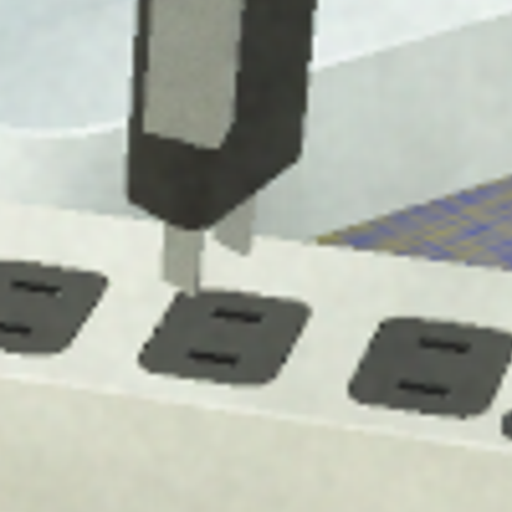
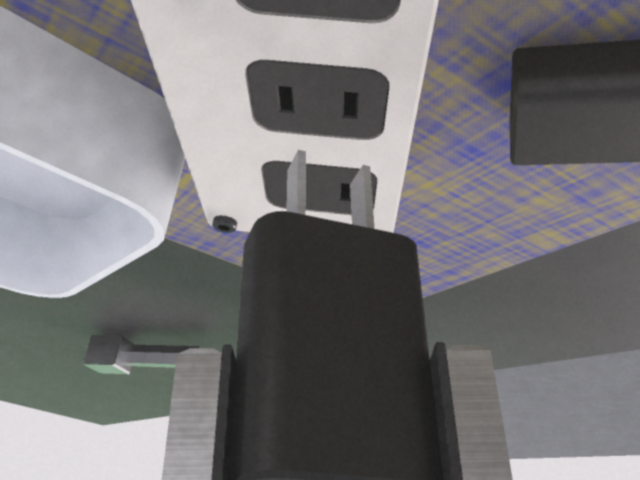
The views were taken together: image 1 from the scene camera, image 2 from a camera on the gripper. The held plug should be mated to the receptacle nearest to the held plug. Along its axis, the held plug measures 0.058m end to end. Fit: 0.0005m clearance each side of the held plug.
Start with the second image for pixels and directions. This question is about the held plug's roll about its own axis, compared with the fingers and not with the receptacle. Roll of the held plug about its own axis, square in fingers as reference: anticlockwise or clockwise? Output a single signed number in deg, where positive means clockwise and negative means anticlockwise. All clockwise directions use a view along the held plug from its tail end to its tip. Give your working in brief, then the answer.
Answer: Across its tip, its midline runs from (292, 158) to (363, 174)
Square in the fingers, that would run from (290, 167) to (366, 166)
So it's rolled about 20° clockwise
Answer: 20
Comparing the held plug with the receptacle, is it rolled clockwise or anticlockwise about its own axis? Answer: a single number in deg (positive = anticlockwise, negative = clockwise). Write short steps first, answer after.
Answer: Across its tip, its midline runs from (292, 158) to (363, 174)
Matched to the receptacle, that would run from (290, 167) to (366, 166)
So it's rolled about 20° clockwise
Answer: -20
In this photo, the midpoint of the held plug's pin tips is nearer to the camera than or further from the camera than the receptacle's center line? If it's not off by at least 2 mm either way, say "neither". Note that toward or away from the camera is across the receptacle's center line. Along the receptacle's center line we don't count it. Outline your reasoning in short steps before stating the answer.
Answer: The second image: tip at (328, 166), receptacle at (317, 102)
The first image: tip at (206, 268), receptacle at (225, 335)
Let g be the gap along the axis, d the offset away from the second image's camera, and s the offset to the right in the second image
s ≈ 3.9 mm
In the second image it looks 11.3 mm out along the axis: 0.78 g + 0.62 d - 0.01 s = 11.3
In the first image it looks -2.8 mm across the axis (right is positive): -0.93 d - 0.38 s = -2.8
Solving: g = 13.4 mm, d = 1.4 mm
Answer: neither
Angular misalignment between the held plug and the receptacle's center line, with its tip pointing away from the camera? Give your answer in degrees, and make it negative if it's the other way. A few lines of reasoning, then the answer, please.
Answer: If it were straight, the held plug would be seen about 57° from end-on
It's seen about 50° from end-on
Its tail end leans 57 - 50 = 7° nearer to the camera, so its tip points further from the camera
Answer: 7
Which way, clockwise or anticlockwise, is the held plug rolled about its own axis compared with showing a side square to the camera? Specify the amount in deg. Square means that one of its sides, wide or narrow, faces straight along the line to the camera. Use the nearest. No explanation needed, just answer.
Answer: clockwise, 21°
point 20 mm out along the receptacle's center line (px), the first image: (224, 219)
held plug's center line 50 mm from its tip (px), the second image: (335, 434)
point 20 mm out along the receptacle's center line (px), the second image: (303, 189)
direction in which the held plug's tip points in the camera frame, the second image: [-0.01, -0.83, 0.56]
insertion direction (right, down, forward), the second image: [0.12, -0.88, 0.46]
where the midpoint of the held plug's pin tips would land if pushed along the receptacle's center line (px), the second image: (336, 110)
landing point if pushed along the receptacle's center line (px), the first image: (206, 346)
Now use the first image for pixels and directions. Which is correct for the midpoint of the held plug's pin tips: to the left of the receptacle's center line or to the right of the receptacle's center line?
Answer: left
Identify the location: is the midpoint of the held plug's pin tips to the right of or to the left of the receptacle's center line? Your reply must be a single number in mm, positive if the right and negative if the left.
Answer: -2.8
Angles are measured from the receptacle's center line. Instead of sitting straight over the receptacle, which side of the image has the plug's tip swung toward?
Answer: Left
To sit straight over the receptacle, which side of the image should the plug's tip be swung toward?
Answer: Right
